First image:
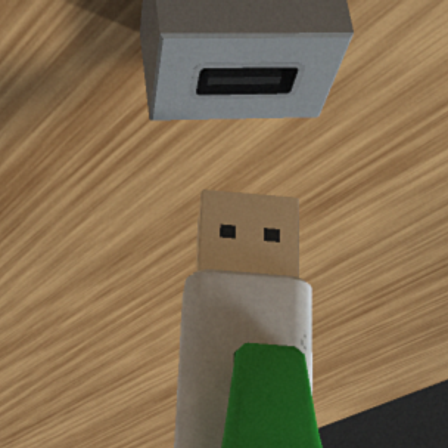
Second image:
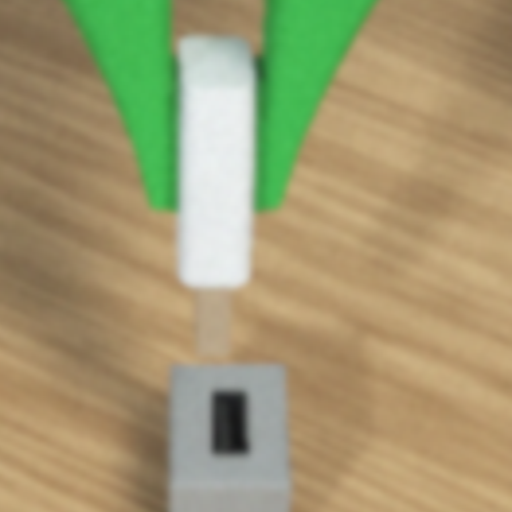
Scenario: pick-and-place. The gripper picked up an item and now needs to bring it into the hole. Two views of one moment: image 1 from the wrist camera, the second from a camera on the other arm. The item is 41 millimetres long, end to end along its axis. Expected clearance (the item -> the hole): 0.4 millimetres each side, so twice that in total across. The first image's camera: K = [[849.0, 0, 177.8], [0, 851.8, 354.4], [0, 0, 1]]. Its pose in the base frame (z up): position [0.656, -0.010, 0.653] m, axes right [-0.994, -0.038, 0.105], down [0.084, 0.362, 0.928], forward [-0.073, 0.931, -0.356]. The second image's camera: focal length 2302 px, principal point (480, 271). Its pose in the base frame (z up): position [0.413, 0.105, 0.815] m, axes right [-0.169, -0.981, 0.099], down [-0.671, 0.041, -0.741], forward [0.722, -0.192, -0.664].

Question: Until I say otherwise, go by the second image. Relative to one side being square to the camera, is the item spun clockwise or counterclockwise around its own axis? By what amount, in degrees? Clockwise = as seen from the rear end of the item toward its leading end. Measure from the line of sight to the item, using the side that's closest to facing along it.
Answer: Counterclockwise, 3 degrees

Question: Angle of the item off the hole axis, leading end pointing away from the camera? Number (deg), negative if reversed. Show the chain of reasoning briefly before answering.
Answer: If it were straight, the item would be seen about 46° from end-on
It's seen about 55° from end-on
Its rear end leans 55 - 46 = 9° farther from the camera, so its leading end points closer to the camera
Answer: -9

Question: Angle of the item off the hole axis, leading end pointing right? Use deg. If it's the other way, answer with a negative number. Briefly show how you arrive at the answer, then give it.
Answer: Leading end at (211, 332)
30 mm back along its center line: (214, 140)
If it were straight, that would be at (216, 161)
The difference has a component of 2.0 px left
At about 7.94 px/mm, that's 2.0 / 7.94 = 0.3 mm
Its rear end leans asin(0.3 / 30) = 1° that way, so its leading end points right
Answer: 1

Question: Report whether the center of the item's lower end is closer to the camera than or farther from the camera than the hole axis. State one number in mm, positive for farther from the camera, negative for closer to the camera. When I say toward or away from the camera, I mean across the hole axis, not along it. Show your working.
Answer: The second image: leading end at (211, 332), hole at (229, 422)
The first image: leading end at (247, 202), hole at (246, 81)
Let g be the gap along the axis, d the offset away from the second image's camera, and s the offset to the right in the second image
s ≈ -2.9 mm
In the second image it looks 12.1 mm out along the axis: 0.7 g + 0.72 d = 12.1
In the first image it looks 14.1 mm out along the axis: 0.79 g - 0.2 d - 0.58 s = 14.1
Solving: g = 16.0 mm, d = 1.2 mm
Answer: 1.2
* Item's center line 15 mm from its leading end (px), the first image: (245, 312)
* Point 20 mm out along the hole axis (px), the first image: (268, 217)
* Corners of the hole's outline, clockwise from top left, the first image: (200, 67), (299, 66), (290, 93), (194, 95)
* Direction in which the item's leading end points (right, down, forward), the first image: [0.05, -0.93, 0.37]
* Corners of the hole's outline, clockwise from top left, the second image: (210, 390), (247, 390), (249, 455), (211, 455)
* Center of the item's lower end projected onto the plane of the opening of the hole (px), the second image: (208, 415)
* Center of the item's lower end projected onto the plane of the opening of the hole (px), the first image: (231, 95)

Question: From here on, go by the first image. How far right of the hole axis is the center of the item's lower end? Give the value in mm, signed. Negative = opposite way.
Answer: -2.2
